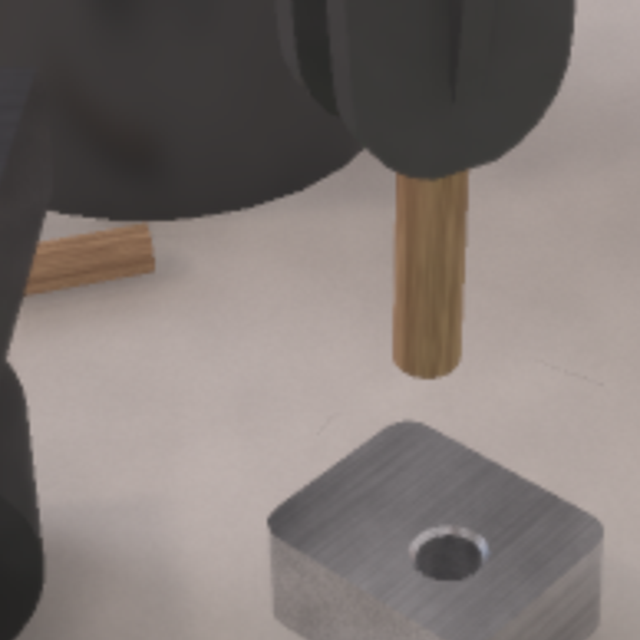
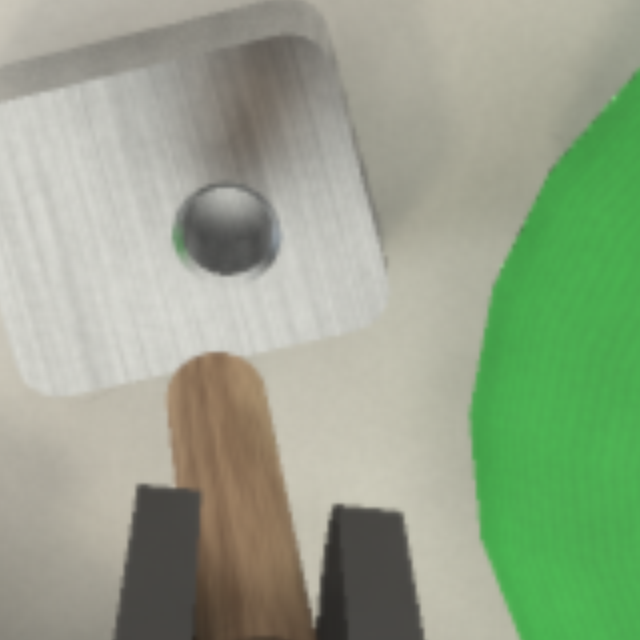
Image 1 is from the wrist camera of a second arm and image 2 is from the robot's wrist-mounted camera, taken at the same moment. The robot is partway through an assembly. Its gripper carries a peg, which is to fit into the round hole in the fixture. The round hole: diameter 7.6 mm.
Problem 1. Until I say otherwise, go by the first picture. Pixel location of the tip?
[426, 355]
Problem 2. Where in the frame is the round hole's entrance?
[448, 553]
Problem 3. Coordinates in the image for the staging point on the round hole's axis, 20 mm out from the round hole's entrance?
[448, 413]
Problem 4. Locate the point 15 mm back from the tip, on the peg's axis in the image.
[430, 245]
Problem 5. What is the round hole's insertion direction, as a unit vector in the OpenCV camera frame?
[0.00, 0.85, 0.52]
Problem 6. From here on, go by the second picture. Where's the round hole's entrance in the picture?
[226, 234]
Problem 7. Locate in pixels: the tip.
[216, 399]
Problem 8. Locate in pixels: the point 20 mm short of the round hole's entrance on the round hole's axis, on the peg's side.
[222, 320]
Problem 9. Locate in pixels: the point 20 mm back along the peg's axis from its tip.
[236, 527]
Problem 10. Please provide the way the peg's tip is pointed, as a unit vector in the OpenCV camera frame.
[0.00, -0.18, 0.98]
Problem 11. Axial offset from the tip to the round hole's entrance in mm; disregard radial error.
28.9 mm
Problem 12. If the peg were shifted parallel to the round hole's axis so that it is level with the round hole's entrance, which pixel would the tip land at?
[223, 264]
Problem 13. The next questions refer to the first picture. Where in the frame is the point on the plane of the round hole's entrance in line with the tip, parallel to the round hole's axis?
[428, 561]
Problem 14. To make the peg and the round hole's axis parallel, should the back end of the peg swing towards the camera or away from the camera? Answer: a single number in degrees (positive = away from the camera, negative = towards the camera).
5
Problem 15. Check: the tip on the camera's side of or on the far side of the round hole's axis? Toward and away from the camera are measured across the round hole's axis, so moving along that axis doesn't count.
camera's side
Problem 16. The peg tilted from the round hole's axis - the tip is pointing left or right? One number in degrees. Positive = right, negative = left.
-2
